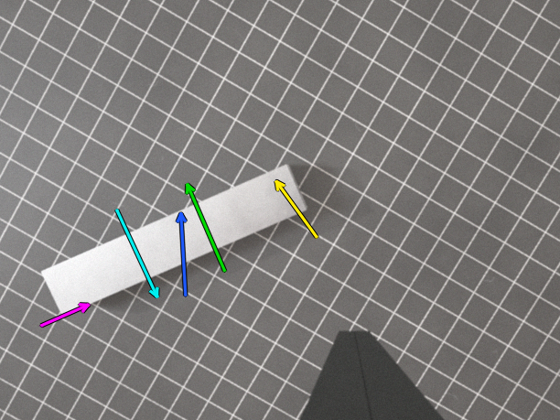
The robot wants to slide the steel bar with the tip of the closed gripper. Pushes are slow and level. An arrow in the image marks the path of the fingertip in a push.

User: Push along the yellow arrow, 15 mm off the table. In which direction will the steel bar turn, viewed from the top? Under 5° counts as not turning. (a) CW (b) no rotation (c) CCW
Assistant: c
